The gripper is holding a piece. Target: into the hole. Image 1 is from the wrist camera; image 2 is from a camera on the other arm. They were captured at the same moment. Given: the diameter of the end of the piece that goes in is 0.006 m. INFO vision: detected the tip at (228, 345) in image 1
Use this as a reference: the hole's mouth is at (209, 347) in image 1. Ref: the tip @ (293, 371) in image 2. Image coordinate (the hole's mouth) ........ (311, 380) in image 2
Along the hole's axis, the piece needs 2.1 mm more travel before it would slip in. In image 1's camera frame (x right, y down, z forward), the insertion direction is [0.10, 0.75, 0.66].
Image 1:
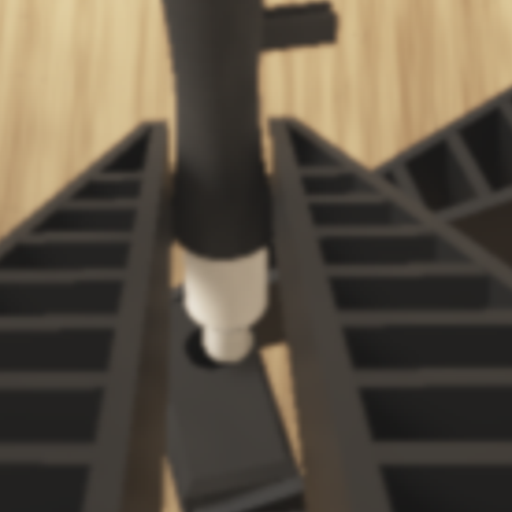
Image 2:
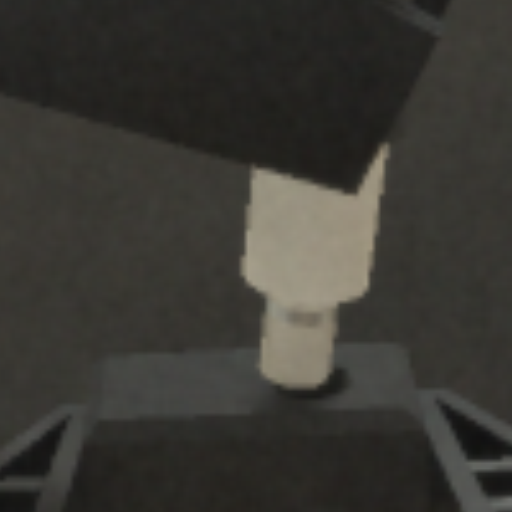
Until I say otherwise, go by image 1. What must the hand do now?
Tilt the piece's tail end 8.3° toward the viewer, pivoting on its tip. Move the piece 0.26 cm to the left and 0.10 cm away from the viewer. Then push it straight in.
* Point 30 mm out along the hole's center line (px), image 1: (202, 212)
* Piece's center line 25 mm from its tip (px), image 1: (222, 211)
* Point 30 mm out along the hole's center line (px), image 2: (297, 48)
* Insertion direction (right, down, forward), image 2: [0.09, 0.92, 0.38]
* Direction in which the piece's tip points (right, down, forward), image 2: [-0.05, 0.91, 0.41]
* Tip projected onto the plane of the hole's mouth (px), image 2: (294, 393)
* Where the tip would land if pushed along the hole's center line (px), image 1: (228, 353)
